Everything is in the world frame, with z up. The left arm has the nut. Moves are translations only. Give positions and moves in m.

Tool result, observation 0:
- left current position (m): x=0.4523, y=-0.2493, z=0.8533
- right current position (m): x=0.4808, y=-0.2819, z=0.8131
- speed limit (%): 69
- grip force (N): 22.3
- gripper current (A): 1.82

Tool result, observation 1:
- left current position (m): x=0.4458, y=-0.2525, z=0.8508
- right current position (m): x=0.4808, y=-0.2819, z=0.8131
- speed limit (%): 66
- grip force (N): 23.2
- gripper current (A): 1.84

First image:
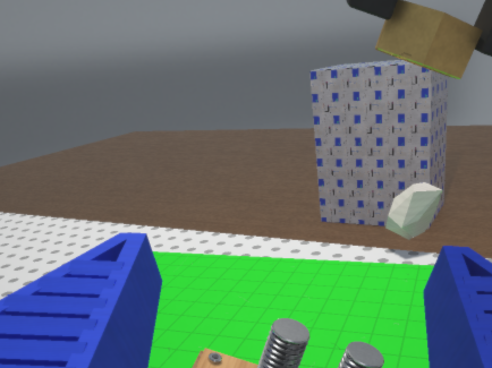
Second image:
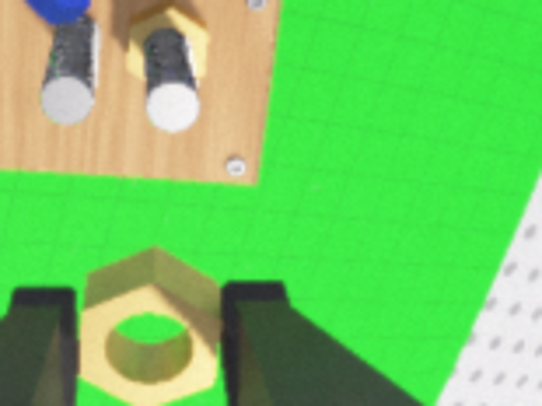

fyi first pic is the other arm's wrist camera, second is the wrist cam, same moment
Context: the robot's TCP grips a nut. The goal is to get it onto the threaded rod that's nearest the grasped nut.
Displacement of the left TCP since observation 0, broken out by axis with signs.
x=-0.0065, y=-0.0032, z=-0.0025

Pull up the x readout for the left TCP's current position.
0.4458 m

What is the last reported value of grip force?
23.2 N
